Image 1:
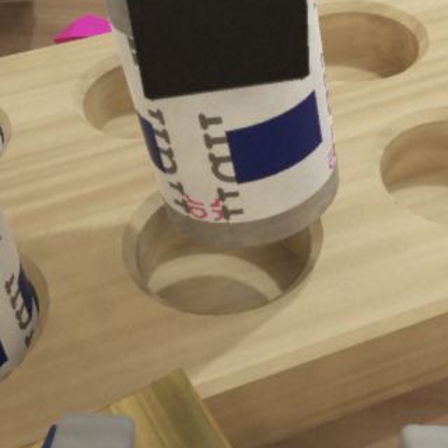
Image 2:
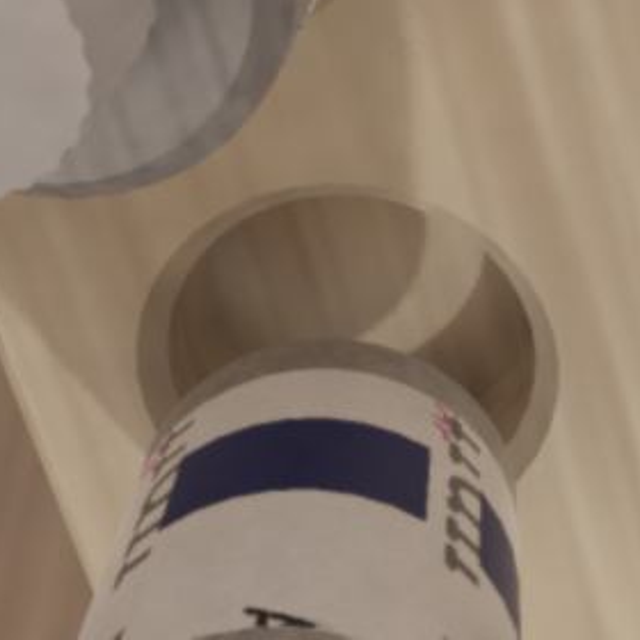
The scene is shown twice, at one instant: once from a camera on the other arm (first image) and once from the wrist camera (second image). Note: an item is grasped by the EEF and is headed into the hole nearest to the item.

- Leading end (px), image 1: [253, 195]
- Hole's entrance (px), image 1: [222, 234]
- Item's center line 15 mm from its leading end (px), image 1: [237, 120]
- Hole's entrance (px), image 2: [348, 372]
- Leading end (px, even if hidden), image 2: [331, 495]
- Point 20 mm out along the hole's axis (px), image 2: [301, 534]
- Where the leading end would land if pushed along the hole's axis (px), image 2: [348, 432]
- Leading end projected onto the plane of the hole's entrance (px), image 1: [256, 231]
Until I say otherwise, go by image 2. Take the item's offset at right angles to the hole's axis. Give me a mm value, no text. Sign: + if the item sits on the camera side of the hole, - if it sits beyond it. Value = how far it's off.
-5.6
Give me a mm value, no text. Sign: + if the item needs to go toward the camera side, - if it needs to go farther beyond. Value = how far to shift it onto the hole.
5.6
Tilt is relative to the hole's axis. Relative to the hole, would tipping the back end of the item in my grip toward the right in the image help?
No
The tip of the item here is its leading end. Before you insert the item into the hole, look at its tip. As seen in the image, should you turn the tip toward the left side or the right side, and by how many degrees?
The right side, 3.1 degrees
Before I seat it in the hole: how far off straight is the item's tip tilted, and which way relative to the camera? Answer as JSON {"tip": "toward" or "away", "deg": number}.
{"tip": "away", "deg": 7.1}
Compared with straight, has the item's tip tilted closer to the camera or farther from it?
Farther from the camera.
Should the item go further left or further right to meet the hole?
left
